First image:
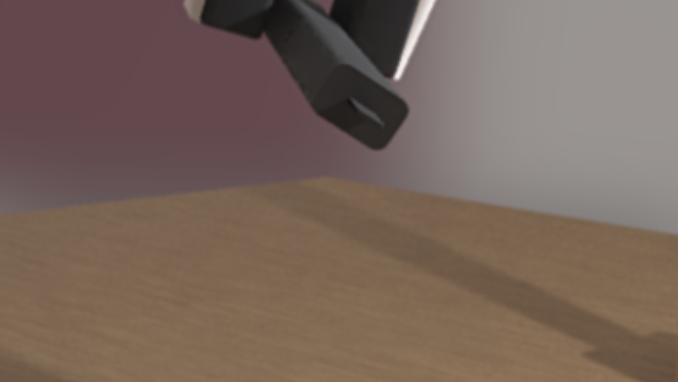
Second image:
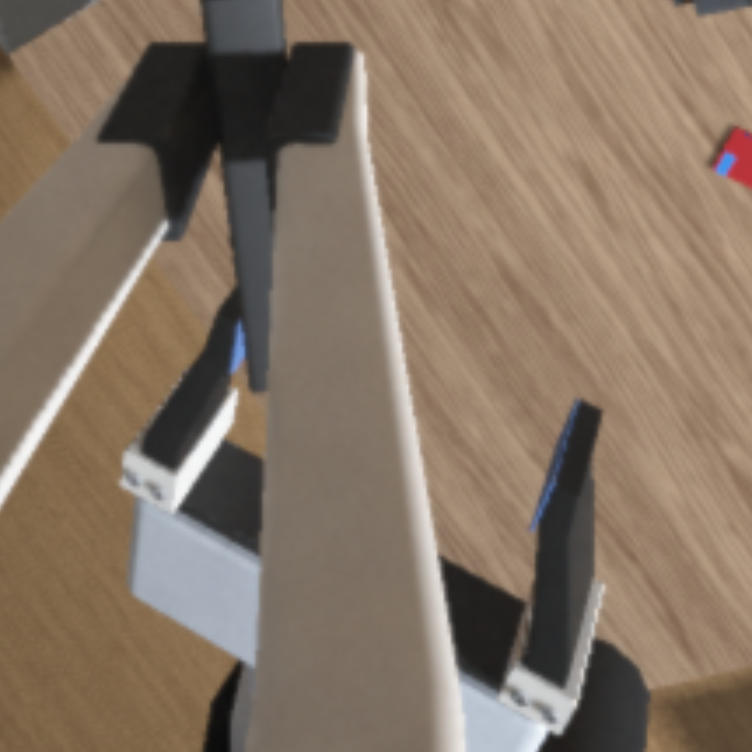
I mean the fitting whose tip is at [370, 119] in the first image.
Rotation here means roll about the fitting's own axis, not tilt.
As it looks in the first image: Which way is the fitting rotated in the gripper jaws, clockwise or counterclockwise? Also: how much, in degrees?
clockwise, 17°

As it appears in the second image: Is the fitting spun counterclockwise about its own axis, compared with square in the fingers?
yes

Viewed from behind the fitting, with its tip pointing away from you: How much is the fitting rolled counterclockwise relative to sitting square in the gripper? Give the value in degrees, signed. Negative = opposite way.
17

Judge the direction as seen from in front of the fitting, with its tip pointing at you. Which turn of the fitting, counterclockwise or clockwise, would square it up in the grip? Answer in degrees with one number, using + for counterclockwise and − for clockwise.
17
